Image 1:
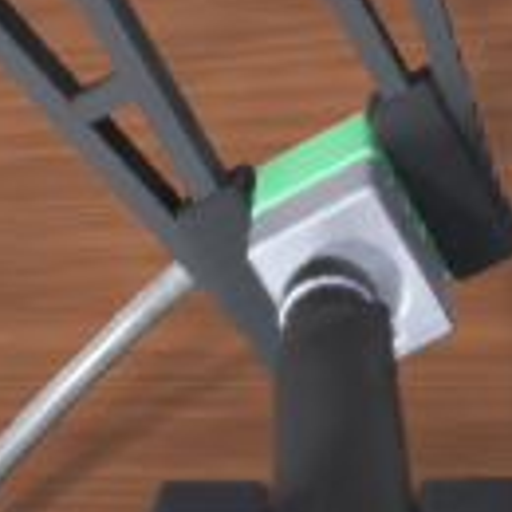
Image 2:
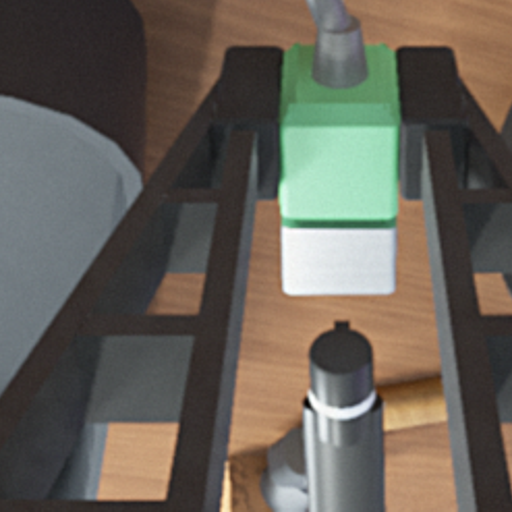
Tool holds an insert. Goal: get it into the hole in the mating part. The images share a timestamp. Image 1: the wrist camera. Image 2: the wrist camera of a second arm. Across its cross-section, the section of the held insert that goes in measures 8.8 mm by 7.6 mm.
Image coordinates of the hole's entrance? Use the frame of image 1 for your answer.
(352, 292)
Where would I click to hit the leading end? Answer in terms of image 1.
(329, 301)
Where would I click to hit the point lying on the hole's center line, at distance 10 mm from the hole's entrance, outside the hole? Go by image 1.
(354, 338)
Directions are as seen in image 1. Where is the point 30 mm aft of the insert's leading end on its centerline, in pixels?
(337, 456)
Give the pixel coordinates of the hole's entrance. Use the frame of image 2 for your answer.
(339, 249)
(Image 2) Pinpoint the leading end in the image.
(340, 350)
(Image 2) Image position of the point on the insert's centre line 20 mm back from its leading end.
(345, 472)
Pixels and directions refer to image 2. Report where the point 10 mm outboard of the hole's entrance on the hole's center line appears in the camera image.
(339, 315)
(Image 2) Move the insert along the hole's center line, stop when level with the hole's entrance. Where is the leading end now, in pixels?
(340, 275)
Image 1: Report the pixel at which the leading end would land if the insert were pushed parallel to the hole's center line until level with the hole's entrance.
(329, 251)
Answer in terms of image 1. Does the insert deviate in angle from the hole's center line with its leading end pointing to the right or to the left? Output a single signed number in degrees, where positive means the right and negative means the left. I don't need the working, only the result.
-1
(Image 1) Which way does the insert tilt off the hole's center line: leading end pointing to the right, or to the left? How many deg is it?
Left, 1 deg
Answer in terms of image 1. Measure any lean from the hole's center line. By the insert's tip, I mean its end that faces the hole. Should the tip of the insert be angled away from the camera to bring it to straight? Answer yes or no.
no
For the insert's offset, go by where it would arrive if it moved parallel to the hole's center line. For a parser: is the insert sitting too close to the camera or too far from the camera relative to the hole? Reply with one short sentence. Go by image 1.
It is too close to the camera.
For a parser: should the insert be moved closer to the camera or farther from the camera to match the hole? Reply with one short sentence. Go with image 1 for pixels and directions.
It should be moved farther from the camera.
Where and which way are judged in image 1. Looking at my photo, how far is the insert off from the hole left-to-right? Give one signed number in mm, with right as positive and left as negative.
-2 mm
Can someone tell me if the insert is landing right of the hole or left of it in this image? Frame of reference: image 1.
It's landing left of it.
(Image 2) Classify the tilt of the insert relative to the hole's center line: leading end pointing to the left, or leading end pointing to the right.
Left
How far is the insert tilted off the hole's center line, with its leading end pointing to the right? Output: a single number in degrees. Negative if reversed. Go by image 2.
-2
